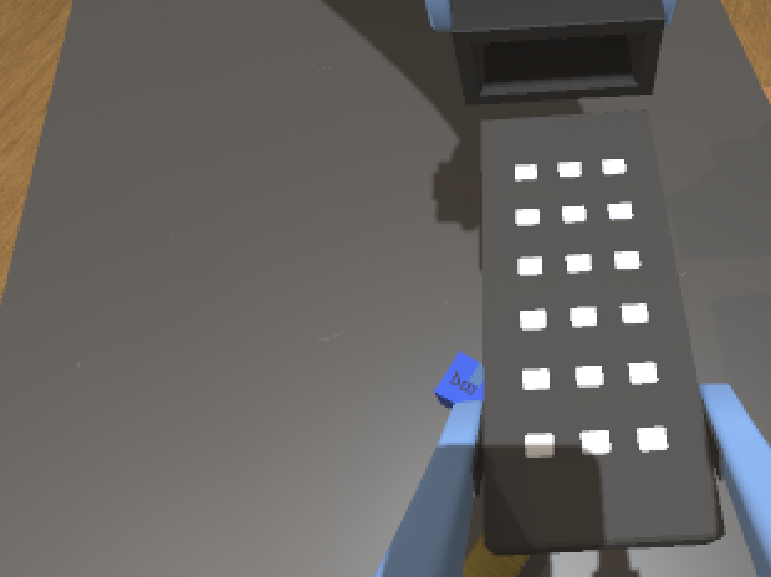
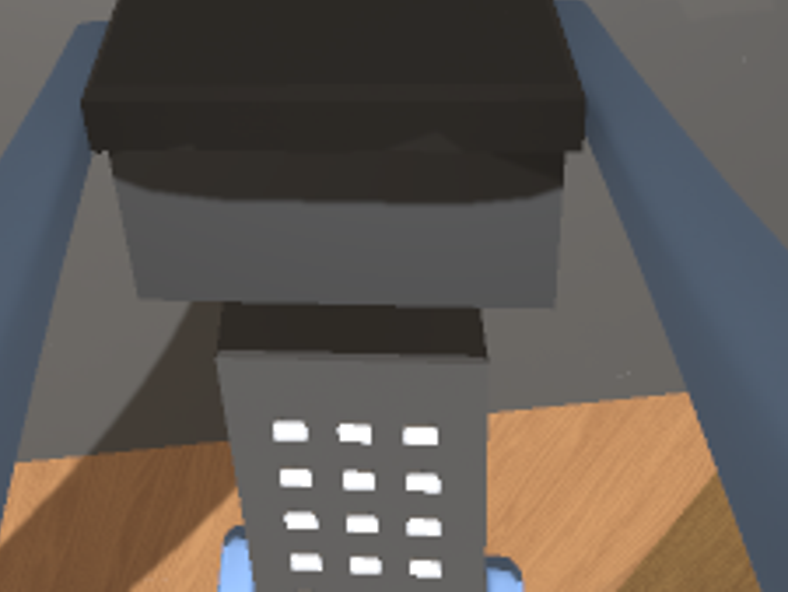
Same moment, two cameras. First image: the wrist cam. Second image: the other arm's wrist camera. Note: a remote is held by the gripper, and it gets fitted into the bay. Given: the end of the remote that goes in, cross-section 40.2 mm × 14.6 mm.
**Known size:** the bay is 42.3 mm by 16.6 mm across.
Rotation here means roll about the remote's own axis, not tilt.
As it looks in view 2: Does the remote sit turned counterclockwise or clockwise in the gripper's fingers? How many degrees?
3° counterclockwise
